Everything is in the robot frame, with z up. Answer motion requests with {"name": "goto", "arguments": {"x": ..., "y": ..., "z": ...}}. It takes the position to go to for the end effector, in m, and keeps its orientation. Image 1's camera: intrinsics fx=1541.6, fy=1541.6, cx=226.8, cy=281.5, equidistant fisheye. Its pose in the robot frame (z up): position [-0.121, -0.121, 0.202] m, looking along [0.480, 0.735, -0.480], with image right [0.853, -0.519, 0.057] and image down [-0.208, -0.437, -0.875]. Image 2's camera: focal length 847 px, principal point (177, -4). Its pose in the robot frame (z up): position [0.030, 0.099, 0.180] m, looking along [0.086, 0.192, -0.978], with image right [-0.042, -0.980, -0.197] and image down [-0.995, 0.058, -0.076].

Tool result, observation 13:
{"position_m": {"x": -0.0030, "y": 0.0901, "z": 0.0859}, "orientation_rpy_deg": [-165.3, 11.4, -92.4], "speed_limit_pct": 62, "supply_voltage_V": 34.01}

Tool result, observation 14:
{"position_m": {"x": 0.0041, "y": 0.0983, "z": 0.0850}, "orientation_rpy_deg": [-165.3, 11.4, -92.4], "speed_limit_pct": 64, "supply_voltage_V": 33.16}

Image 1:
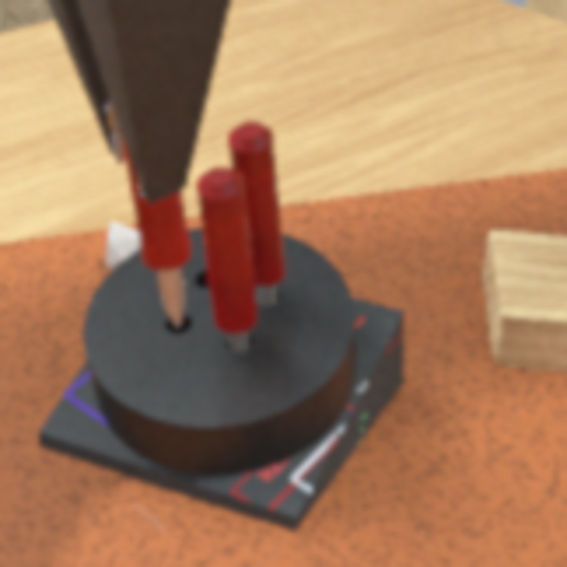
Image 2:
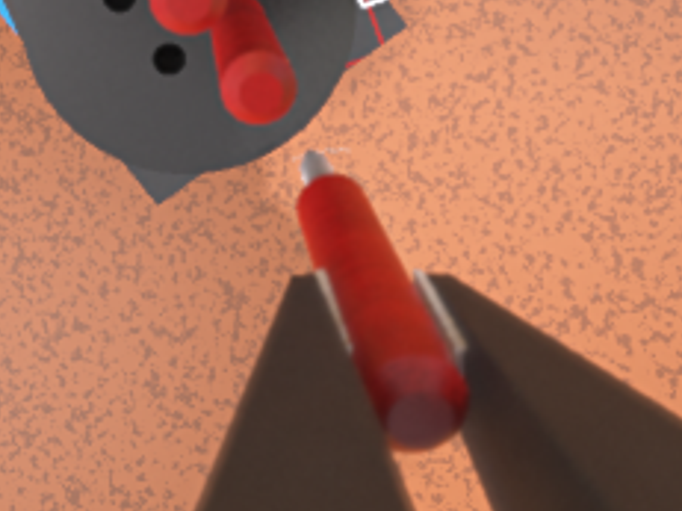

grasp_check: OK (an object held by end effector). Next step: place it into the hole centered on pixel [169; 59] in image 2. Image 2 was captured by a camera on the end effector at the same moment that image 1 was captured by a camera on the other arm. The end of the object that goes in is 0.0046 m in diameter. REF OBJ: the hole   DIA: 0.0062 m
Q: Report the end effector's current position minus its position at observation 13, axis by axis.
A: {"x": 0.0071, "y": 0.0082, "z": -0.0009}
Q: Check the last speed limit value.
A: 64%
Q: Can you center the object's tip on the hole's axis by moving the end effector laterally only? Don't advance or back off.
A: {"name": "goto", "arguments": {"x": 0.0127, "y": 0.1188, "z": 0.0914}}
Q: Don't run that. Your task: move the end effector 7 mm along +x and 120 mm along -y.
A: {"name": "goto", "arguments": {"x": 0.0111, "y": -0.0217, "z": 0.0850}}
